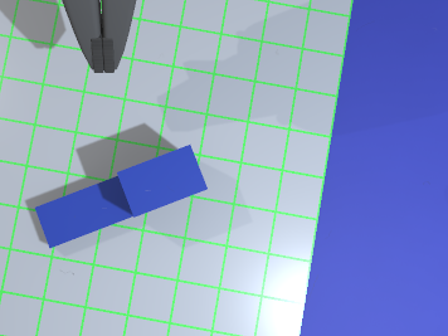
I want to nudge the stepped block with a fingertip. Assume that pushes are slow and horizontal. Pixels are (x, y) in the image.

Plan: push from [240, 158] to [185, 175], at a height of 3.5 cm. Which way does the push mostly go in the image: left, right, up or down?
left

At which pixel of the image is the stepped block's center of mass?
[139, 190]

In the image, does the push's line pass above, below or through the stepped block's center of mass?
Through it

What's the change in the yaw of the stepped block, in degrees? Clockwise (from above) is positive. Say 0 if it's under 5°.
0
